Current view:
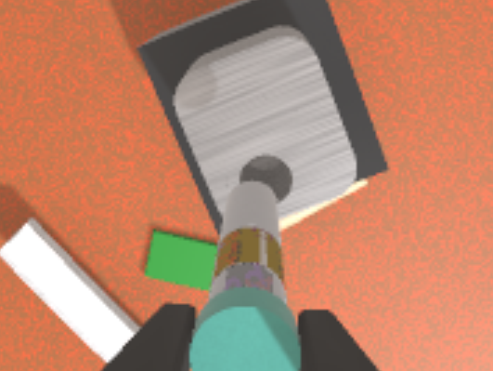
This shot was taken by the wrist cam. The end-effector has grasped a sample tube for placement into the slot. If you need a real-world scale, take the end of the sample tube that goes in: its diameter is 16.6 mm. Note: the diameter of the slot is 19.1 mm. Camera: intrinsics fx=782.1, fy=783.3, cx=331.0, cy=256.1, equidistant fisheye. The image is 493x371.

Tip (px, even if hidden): [252, 205]
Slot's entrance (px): [265, 180]
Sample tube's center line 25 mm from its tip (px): [251, 224]
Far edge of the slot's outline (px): [266, 206]
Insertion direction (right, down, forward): [-0.09, -0.35, 0.93]
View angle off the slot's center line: 15 degrees
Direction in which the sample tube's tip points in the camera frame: [-0.09, -0.29, 0.95]
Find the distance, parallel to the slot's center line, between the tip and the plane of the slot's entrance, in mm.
Can't tell exactly at this size: roughly 17 to 46 mm. A closer look would settle it.
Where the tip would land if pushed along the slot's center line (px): [252, 180]
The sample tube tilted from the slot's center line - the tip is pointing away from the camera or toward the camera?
Away
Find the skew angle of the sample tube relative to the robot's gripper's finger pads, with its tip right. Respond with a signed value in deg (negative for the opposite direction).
0
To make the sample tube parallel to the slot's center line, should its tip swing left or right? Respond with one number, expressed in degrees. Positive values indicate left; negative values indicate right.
0
